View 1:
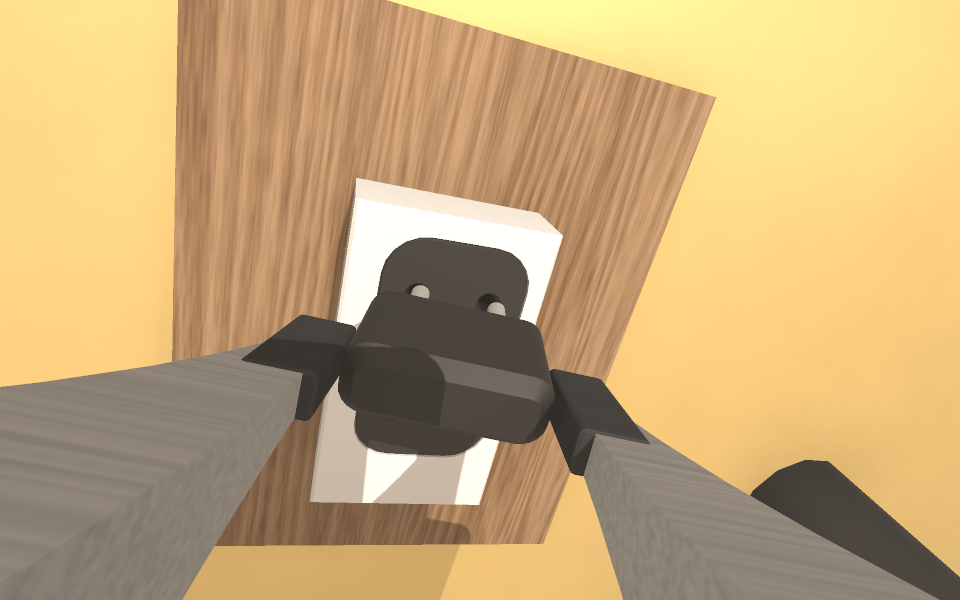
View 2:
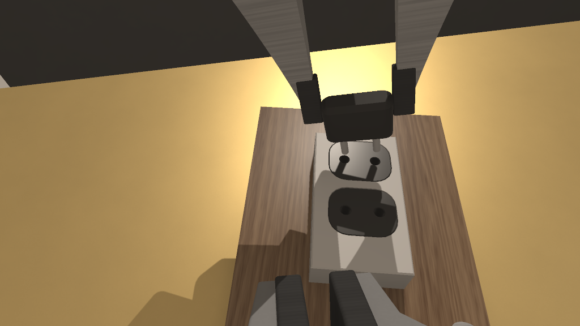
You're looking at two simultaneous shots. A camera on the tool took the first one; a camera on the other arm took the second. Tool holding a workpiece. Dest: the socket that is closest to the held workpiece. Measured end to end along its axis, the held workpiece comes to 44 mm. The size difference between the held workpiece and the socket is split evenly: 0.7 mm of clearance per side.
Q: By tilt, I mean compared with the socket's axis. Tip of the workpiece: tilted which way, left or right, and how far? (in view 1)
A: 11° to the right
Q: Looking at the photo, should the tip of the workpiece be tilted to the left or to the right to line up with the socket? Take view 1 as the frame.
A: To the left.
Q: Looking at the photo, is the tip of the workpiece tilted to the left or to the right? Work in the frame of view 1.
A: To the right.
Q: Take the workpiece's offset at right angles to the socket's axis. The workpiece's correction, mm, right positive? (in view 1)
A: -1.1 mm
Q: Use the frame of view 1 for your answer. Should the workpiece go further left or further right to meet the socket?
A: left
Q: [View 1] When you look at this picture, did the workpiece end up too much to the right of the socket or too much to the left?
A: right
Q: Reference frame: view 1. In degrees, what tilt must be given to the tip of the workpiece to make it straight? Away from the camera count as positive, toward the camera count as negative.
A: -6°
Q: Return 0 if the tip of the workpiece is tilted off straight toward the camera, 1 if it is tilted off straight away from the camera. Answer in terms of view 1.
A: 1
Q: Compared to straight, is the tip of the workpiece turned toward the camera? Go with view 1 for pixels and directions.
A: No
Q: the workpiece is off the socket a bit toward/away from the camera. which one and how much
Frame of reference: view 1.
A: toward, 2.2 mm
